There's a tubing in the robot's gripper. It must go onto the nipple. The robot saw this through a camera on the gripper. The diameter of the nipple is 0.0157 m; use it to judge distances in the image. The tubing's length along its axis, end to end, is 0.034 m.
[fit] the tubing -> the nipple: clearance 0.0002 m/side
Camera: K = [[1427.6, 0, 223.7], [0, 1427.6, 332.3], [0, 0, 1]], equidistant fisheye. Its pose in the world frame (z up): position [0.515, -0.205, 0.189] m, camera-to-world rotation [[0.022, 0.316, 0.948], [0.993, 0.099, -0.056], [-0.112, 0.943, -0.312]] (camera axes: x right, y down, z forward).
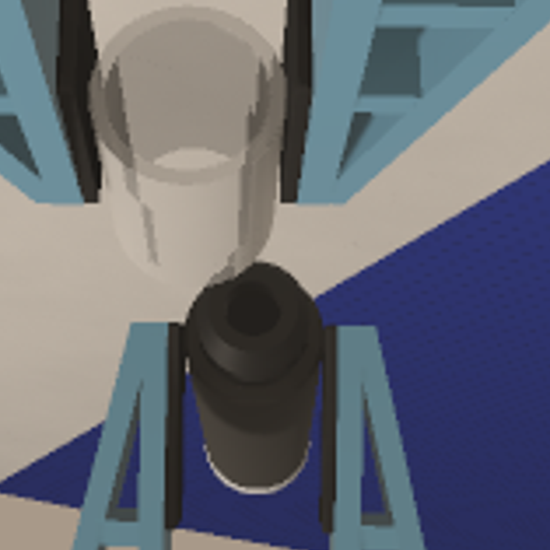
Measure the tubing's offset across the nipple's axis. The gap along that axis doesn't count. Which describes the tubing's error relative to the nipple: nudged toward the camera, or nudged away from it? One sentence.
It's nudged away from the camera.
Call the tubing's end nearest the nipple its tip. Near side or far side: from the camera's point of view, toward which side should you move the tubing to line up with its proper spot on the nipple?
Near side
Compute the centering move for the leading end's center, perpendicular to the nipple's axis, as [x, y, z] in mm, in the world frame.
[0.2, 7.3, 3.8]
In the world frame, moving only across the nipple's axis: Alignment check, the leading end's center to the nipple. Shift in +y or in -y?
+y
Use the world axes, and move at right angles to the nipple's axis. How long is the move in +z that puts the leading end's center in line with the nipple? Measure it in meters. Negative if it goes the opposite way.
+0.0038
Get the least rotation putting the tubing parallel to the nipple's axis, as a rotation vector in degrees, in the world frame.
[0, 0, 2]
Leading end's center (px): (193, 210)
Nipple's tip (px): (252, 308)
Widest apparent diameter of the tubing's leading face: 161 px
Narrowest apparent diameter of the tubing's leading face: 150 px
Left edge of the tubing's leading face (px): (113, 217)
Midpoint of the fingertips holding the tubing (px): (190, 144)
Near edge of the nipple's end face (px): (257, 351)
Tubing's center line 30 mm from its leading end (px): (188, 108)
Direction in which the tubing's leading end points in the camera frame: [0.00, 0.26, 0.97]
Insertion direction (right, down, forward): [0.03, 0.26, 0.97]
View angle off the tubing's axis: 20°
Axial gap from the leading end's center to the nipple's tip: 0.0260 m
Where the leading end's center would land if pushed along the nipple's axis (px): (202, 276)
